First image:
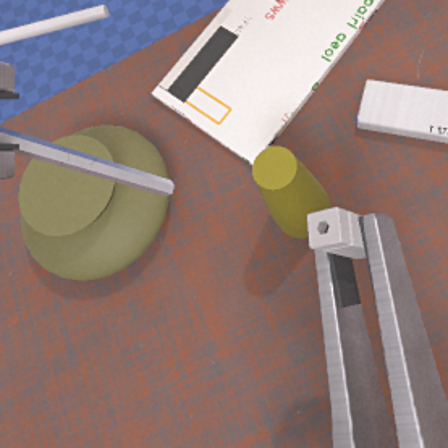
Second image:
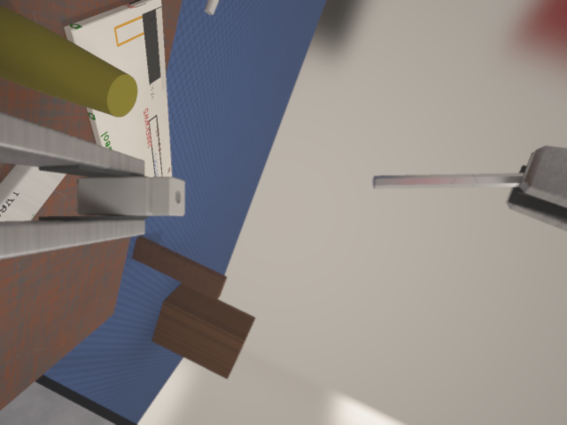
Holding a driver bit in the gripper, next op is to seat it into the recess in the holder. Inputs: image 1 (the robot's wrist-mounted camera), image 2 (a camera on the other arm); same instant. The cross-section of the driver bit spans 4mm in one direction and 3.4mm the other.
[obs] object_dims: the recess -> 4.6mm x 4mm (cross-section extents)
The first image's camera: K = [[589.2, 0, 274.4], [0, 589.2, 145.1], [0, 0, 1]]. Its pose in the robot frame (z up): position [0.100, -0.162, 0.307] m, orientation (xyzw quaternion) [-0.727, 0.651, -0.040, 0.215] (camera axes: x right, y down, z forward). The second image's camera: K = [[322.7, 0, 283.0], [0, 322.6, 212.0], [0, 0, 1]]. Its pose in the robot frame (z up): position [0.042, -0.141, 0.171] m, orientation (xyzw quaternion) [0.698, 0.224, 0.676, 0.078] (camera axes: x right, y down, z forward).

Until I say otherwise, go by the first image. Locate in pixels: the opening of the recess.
[323, 227]
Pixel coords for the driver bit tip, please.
[169, 188]
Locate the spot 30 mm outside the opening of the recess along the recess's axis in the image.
[262, 210]
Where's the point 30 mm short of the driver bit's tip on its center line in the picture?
[55, 154]
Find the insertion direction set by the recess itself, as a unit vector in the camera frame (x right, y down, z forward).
[0.60, 0.26, 0.76]
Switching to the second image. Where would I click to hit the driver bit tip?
[373, 182]
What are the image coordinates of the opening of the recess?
[178, 197]
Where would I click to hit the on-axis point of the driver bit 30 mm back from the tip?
[478, 180]
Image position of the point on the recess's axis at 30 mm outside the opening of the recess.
[273, 196]
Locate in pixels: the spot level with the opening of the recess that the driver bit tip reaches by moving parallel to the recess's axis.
[179, 183]
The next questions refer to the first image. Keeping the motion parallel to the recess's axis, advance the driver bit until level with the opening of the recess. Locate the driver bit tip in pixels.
[311, 228]
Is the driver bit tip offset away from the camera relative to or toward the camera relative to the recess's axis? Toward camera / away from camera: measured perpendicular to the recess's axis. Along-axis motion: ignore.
away
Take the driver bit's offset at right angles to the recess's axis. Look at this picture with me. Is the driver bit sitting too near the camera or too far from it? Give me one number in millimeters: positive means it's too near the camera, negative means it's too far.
-4.2 mm
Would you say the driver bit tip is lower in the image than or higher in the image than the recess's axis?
lower
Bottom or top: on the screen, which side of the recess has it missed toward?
bottom
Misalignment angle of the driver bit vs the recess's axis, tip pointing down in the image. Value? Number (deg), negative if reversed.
1
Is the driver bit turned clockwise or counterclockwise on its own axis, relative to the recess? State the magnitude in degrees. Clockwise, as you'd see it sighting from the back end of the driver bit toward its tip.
Can't tell exactly from this view: probably between 21 deg clockwise and 9 deg counterclockwise. A closer look or another angle would help.
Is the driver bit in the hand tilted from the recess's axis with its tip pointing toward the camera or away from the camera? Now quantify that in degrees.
toward, 1 deg
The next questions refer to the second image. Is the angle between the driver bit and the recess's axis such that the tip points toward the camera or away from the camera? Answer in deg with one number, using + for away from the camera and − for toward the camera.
-1
